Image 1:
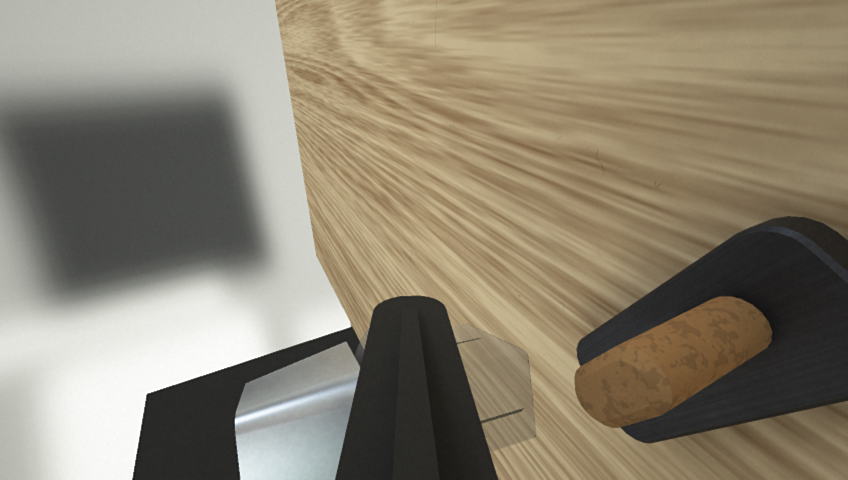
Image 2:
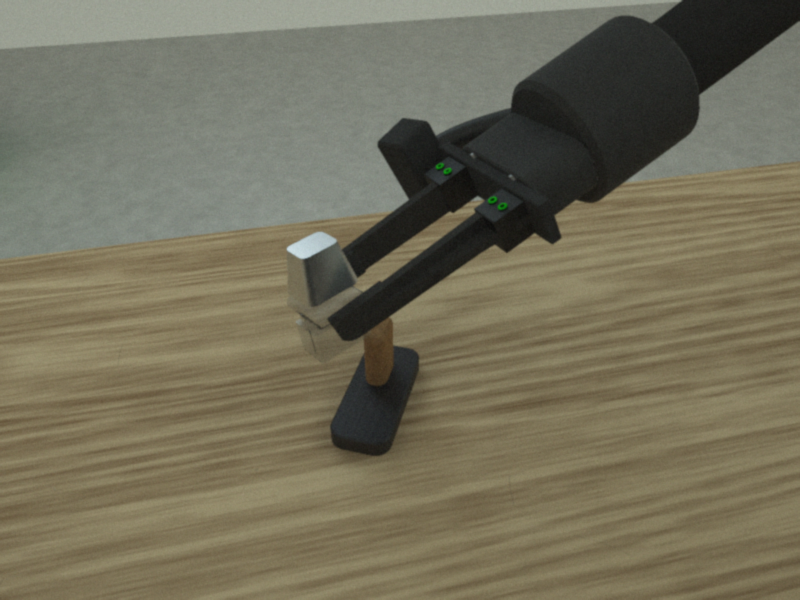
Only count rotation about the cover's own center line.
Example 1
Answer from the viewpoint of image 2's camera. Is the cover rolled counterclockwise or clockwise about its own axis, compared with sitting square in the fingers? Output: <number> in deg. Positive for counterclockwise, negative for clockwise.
+14
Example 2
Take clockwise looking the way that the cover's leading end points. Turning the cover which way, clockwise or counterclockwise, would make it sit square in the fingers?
clockwise
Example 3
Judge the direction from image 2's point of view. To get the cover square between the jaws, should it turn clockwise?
yes
